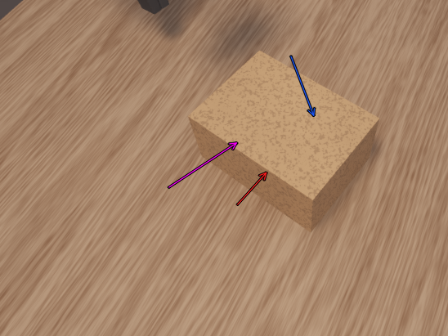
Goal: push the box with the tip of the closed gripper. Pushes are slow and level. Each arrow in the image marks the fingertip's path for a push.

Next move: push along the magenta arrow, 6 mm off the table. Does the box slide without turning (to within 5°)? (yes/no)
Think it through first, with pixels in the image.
The push goes from (168, 187) to (236, 143).
In the image, it goes mostly right.
The center of mass is at (284, 138). Projected to the push's height, it's at (285, 153).
The push's line passes above the center of mass.
Pushing right, above the center of mass, turns it clockwise.
Answer: no
